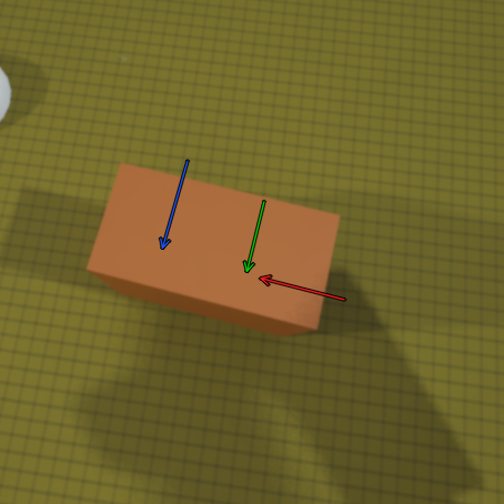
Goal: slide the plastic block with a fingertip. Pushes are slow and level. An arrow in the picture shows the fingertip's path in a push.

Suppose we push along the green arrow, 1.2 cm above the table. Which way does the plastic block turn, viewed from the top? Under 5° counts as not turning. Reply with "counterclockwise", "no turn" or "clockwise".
clockwise
